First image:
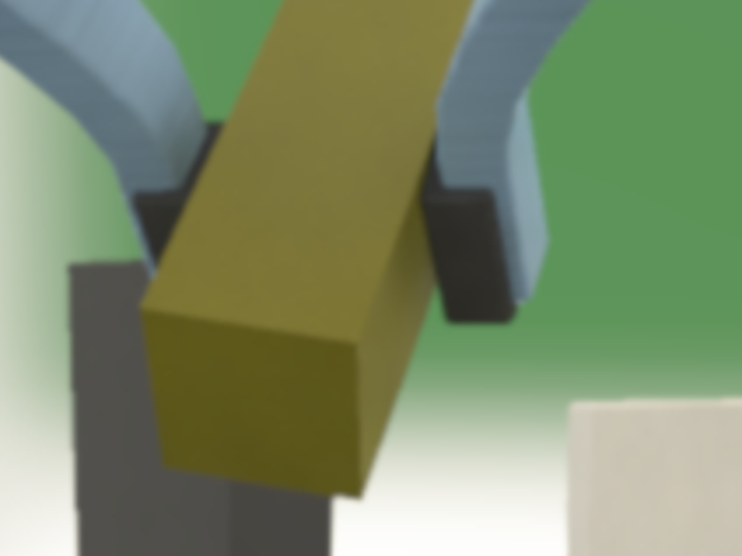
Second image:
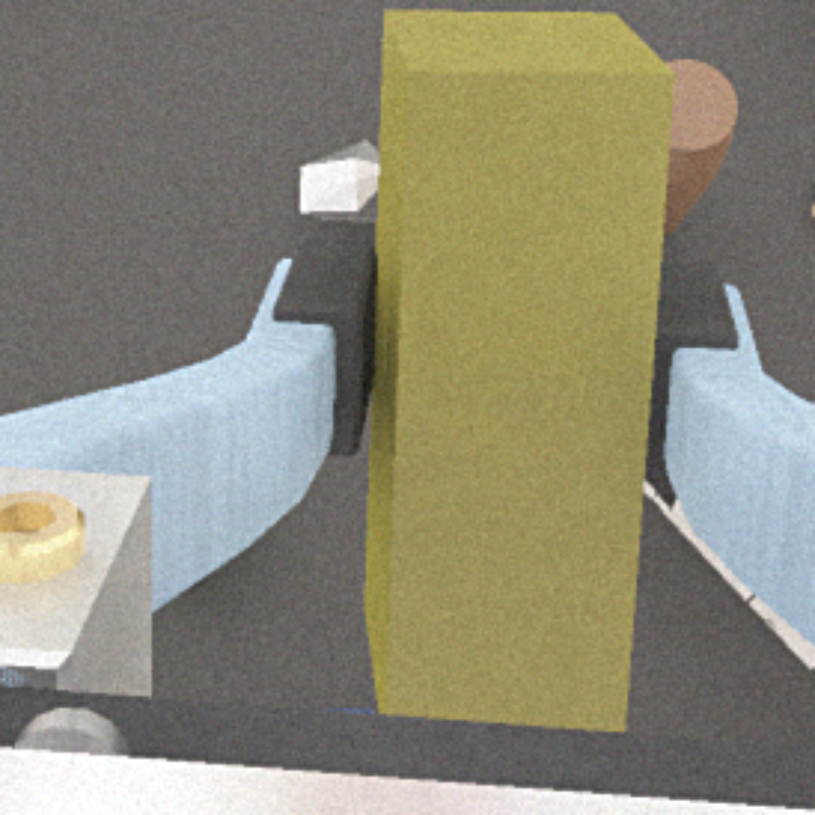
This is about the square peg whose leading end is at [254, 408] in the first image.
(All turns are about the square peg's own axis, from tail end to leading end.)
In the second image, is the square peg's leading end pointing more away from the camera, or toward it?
Away
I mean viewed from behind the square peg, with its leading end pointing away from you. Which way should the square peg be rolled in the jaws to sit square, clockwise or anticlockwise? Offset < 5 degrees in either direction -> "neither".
Clockwise
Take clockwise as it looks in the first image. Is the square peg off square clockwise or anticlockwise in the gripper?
Clockwise
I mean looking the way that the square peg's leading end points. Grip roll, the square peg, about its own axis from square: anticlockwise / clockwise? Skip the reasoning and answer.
Anticlockwise
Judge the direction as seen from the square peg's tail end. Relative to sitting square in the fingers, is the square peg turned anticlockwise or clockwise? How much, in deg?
Anticlockwise, 11 degrees
